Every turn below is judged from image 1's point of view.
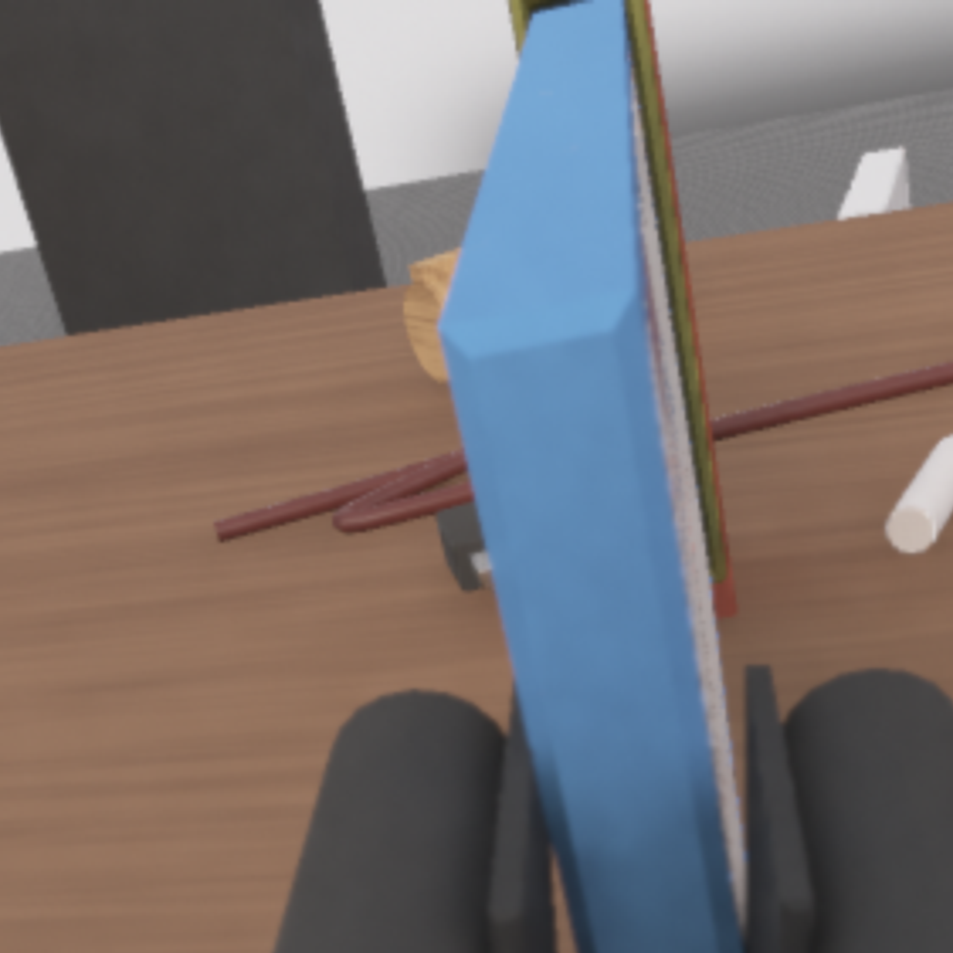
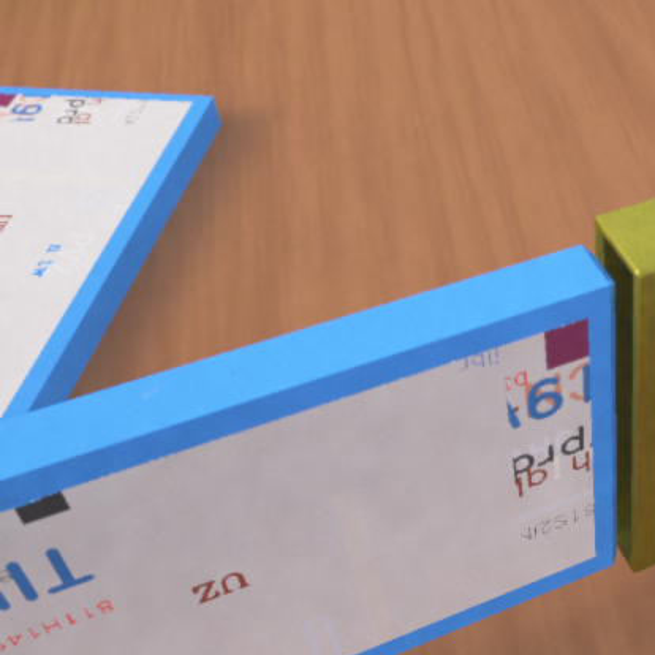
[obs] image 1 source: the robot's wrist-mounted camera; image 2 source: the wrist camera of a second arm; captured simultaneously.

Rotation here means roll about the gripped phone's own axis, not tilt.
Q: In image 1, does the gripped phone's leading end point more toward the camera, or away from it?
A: Away
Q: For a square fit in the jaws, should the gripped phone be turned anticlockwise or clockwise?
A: Clockwise
